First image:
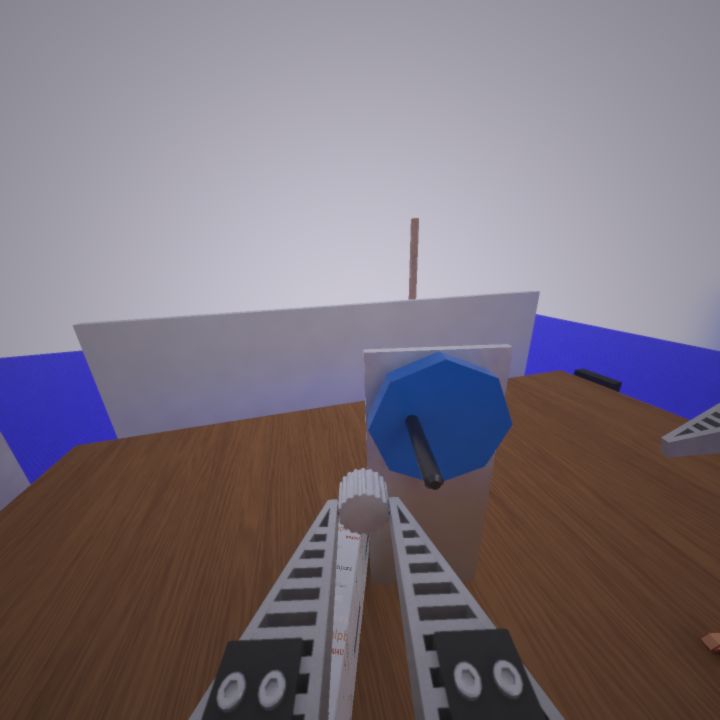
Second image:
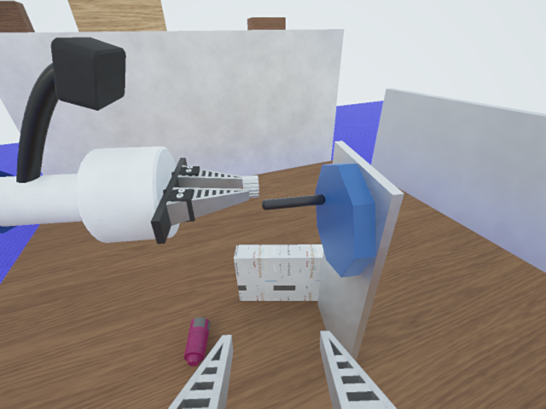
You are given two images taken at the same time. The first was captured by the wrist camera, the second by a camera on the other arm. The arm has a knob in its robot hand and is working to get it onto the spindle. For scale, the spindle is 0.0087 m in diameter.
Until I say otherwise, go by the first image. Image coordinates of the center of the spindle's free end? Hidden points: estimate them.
(435, 485)
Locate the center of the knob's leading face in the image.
(362, 487)
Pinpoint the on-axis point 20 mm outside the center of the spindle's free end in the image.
(450, 528)
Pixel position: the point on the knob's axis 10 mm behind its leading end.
(363, 507)
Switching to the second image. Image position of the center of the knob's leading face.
(258, 186)
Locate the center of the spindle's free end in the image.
(262, 205)
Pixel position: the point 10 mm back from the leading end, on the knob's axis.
(247, 187)
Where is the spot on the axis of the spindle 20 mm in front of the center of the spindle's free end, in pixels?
(237, 207)
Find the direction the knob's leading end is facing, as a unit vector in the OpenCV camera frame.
[0.99, -0.06, 0.12]
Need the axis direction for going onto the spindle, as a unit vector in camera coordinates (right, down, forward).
[0.99, -0.09, 0.10]
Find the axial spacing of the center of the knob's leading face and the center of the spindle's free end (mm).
0.5 mm
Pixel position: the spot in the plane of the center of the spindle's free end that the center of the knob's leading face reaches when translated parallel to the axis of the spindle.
(258, 186)
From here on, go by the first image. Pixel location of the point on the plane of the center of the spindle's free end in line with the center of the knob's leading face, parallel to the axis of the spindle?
(362, 486)
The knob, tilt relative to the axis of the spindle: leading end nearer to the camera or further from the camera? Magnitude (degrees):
Further, 2.0 degrees
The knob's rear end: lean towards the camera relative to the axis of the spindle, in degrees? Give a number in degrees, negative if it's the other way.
2.0
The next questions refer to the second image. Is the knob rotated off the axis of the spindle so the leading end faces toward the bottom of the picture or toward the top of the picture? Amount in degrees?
Down, 1.8 degrees
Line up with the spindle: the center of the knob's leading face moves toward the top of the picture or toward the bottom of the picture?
Down
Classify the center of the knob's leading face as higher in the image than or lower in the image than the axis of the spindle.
Higher
